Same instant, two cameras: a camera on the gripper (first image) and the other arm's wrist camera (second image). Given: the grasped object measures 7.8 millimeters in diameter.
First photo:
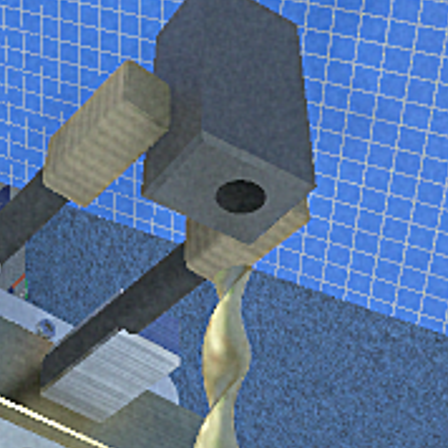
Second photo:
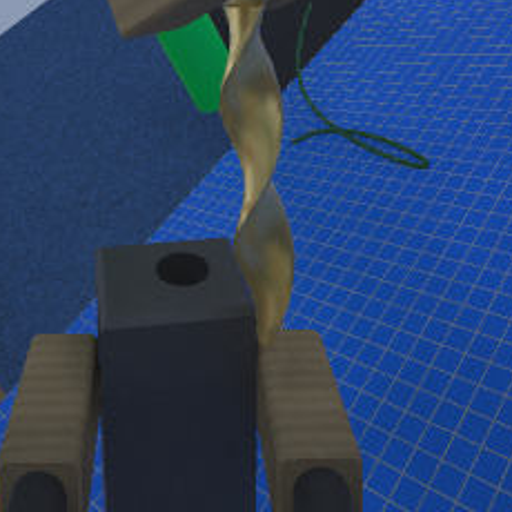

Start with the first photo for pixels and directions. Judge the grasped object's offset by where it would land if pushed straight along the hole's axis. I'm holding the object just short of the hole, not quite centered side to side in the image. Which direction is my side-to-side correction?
Rightward.
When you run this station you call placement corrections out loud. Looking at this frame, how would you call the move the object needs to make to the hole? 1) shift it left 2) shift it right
2
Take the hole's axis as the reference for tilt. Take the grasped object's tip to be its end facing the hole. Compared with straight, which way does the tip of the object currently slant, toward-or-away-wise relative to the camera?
Away from the camera
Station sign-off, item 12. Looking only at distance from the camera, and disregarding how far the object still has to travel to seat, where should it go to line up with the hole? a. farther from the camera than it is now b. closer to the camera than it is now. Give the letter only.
b
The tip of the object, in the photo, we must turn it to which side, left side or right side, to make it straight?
left
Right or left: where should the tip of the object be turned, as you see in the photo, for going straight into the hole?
left
